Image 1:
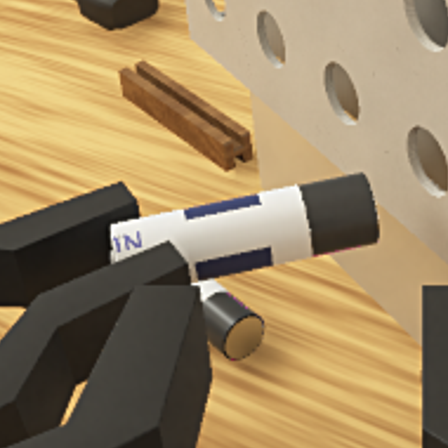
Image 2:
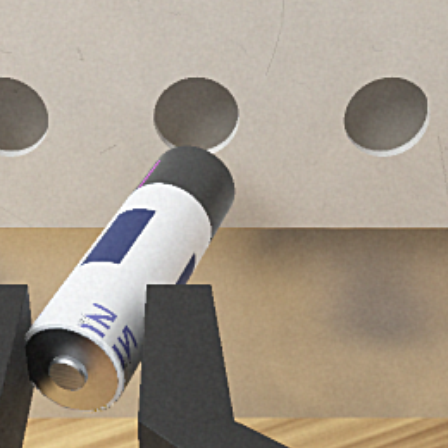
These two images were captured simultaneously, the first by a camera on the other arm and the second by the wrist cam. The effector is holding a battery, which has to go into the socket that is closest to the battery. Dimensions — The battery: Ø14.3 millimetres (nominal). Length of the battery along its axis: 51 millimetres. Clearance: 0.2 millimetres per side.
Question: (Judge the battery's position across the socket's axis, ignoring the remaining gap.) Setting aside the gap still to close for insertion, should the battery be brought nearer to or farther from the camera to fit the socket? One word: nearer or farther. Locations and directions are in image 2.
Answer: nearer
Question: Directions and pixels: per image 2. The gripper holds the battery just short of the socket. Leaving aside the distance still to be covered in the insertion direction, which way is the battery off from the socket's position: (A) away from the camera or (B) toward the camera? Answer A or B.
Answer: A
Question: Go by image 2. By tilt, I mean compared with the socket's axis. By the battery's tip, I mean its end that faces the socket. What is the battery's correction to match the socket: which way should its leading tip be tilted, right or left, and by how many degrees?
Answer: Left, 18 degrees
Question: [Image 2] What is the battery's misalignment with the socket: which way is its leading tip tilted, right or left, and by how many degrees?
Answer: Right, 18 degrees
